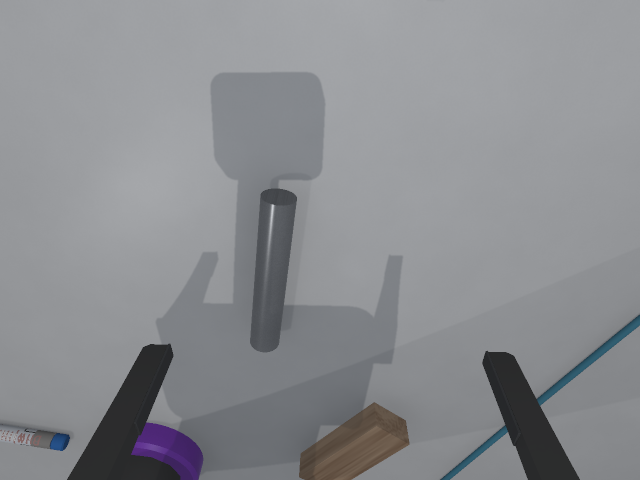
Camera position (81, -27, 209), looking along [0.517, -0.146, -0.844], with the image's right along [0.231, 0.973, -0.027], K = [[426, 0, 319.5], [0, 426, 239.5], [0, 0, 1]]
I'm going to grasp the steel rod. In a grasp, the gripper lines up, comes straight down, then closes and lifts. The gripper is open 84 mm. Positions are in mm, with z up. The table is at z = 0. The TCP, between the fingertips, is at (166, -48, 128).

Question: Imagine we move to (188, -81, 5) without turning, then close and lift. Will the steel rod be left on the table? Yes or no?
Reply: No

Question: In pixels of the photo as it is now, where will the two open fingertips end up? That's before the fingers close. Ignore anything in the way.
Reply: (203, 218) and (355, 221)

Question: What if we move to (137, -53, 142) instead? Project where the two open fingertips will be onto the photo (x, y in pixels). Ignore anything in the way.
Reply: (73, 308) and (475, 317)

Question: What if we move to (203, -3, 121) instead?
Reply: (359, 392) and (629, 398)
